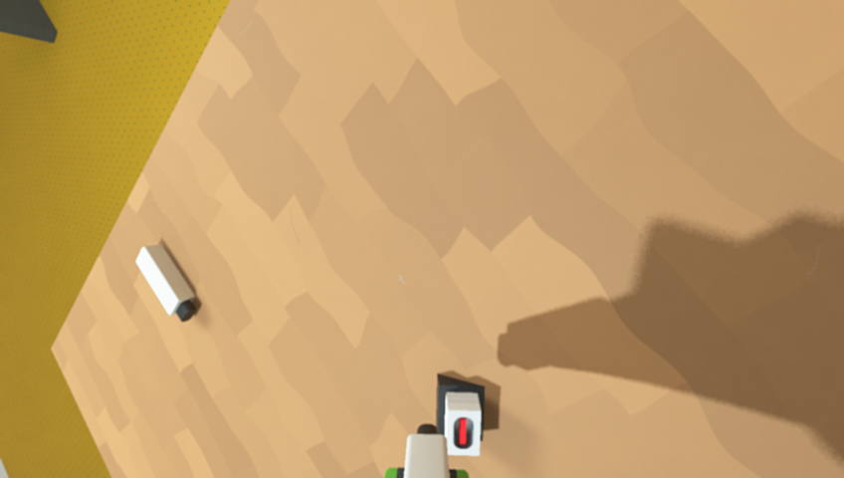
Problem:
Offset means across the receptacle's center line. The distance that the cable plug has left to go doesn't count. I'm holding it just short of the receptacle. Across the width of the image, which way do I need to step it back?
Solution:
To the right.

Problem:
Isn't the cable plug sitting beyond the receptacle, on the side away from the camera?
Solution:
No

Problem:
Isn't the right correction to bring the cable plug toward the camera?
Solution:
No

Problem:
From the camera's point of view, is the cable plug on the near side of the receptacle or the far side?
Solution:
The near side.
